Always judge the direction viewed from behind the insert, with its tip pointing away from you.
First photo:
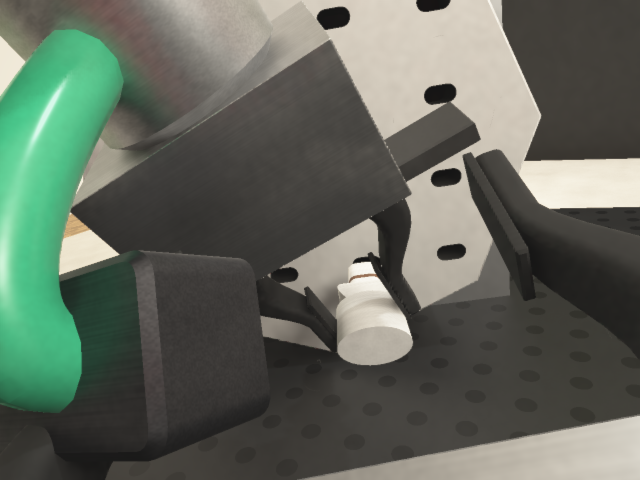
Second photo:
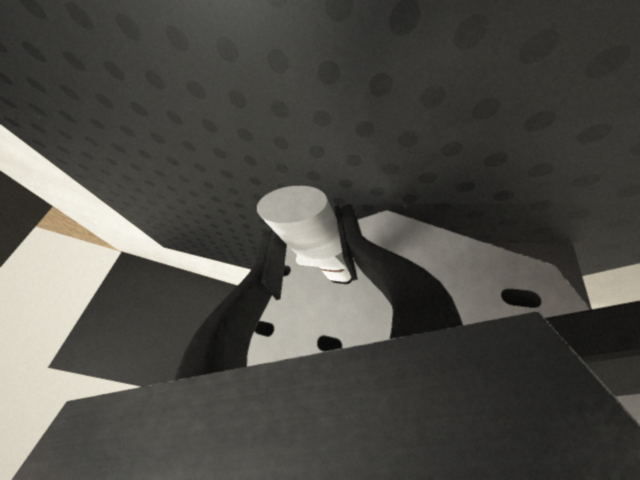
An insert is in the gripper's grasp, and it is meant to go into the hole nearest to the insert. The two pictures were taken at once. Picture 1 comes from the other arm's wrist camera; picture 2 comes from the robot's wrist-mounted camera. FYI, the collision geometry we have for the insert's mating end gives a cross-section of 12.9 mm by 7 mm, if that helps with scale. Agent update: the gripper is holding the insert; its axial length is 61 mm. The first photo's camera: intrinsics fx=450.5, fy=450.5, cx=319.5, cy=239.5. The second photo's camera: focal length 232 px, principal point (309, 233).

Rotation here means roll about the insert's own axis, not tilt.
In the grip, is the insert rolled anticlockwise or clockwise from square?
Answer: clockwise
